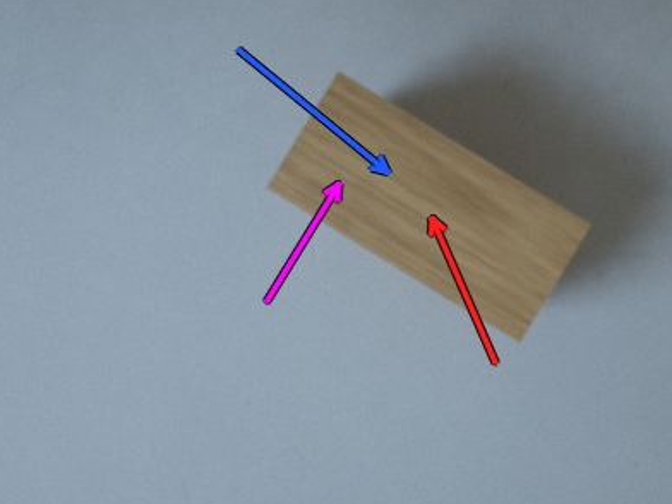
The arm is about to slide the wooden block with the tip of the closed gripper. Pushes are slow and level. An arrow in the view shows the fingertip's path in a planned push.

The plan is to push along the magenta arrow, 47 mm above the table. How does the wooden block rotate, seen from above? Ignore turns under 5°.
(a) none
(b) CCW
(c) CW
c

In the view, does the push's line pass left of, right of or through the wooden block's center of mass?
Left of it

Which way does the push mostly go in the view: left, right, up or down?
up

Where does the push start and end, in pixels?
From (267, 300) to (338, 184)
